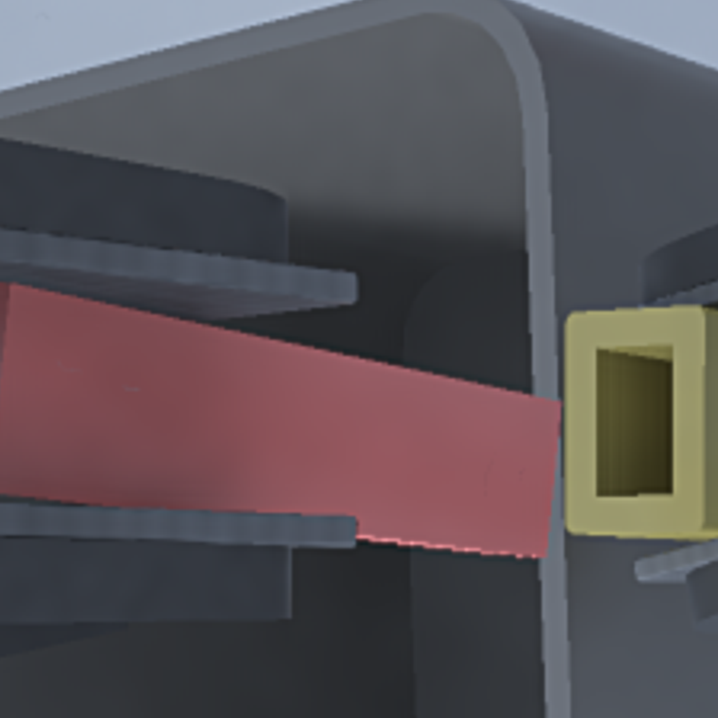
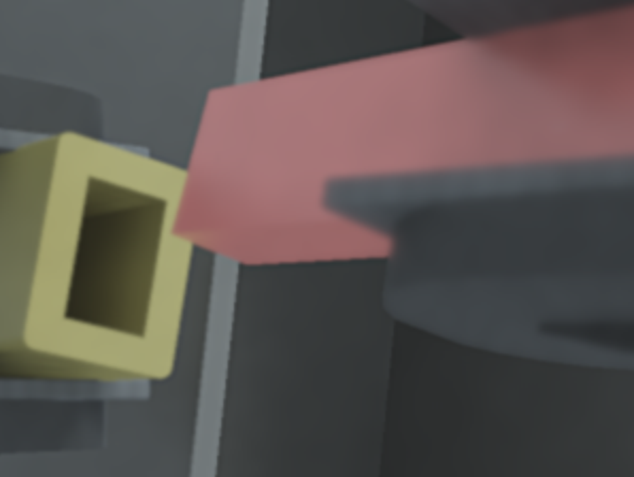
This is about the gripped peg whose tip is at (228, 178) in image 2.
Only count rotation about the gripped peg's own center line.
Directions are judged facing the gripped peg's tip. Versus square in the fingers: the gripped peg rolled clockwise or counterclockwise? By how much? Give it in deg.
5° counterclockwise
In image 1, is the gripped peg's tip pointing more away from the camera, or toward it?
Away
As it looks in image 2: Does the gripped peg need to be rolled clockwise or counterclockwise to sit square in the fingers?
Counterclockwise
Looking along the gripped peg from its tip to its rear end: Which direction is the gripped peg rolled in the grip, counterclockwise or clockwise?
Counterclockwise
